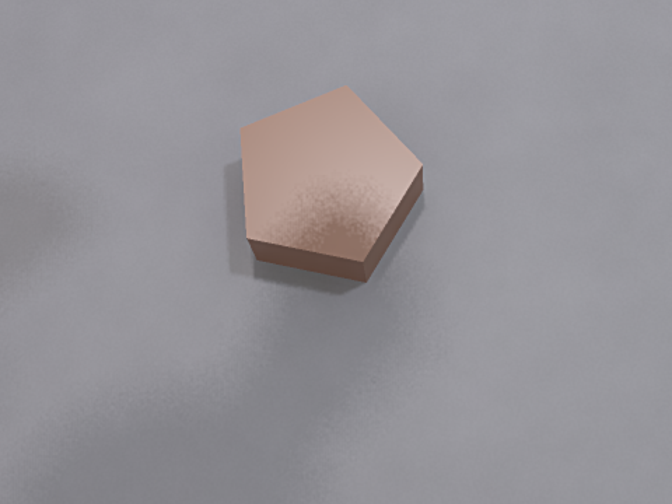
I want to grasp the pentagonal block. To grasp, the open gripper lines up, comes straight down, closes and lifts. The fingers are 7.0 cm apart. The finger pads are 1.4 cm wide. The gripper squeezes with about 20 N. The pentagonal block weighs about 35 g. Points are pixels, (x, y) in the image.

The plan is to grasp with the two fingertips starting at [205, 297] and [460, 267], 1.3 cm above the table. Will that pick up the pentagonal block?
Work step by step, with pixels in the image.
Way in: clear.
The fingers overlap it by 0.9 cm from their tips.
They meet a corner or a slope.
That's too steep for friction to hold.
Answer: No.
